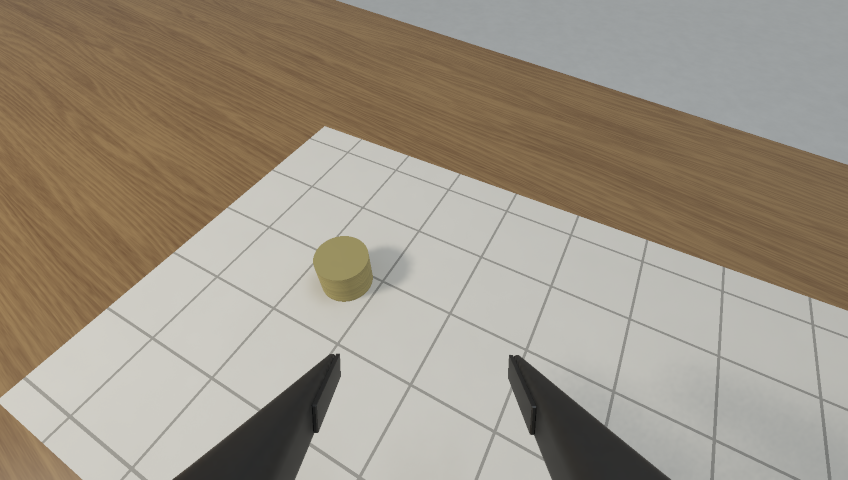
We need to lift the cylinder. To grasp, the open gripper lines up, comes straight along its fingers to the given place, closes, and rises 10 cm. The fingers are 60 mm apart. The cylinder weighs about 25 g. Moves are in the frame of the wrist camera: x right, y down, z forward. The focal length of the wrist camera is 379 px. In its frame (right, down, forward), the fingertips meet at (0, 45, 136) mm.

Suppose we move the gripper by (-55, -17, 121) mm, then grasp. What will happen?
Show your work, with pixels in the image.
Open fingertips: (297, 281) and (386, 281)
Their height above the table: 12 mm
Way in: clear.
The fingers overlap it by 15 mm from their tips.
Width at the pads: 33 mm
Once gripped, the pads press on it about 25° from head-on.
Weight: about 25 g
Center of mass: (344, 268)
The pads can hold that.
Answer: It's held firmly, and lifts cleanly.

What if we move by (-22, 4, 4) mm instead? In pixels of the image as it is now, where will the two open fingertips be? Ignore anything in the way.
(284, 372) and (446, 373)

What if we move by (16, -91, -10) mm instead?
(383, 100) and (563, 101)
